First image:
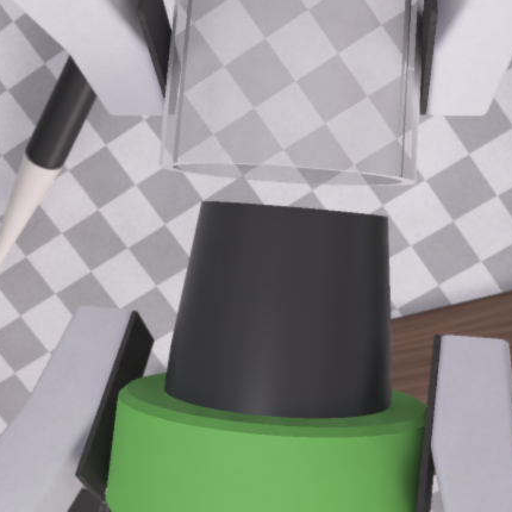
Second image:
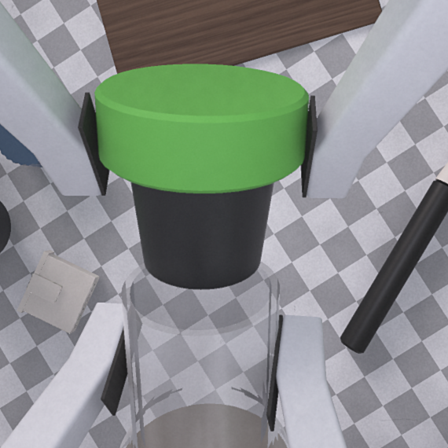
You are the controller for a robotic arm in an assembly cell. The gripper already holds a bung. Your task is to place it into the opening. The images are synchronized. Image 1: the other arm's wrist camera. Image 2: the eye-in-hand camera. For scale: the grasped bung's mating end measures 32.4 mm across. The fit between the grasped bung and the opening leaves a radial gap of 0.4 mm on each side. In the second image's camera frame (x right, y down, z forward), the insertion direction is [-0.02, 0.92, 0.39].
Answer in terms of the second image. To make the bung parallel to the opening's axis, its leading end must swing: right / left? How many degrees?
right, 1°
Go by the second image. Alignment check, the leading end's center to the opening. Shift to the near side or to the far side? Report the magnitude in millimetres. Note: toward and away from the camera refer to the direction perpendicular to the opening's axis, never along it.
near side, 5.5 mm
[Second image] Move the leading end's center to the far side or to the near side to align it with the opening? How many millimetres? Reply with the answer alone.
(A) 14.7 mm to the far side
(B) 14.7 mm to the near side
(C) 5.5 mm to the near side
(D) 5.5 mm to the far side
C
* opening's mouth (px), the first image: [288, 175]
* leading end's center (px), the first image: [295, 209]
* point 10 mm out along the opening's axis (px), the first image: [283, 244]
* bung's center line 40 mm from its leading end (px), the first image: [269, 489]
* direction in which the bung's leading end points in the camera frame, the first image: [0.08, -0.98, 0.17]
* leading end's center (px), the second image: [202, 257]
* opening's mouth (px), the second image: [201, 286]
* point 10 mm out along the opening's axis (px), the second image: [200, 249]
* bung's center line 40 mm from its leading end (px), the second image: [203, 96]
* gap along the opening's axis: 4.7 mm
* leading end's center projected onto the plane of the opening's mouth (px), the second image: [203, 273]
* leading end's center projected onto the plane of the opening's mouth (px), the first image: [297, 178]
